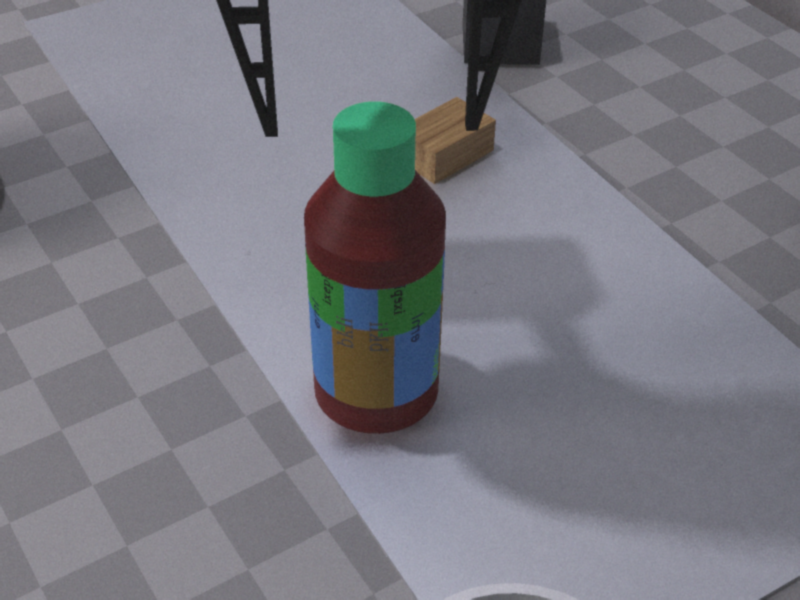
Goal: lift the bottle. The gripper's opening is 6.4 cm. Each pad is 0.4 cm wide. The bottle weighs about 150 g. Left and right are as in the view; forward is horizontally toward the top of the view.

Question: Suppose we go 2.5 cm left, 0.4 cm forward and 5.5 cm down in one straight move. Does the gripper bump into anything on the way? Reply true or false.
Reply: true
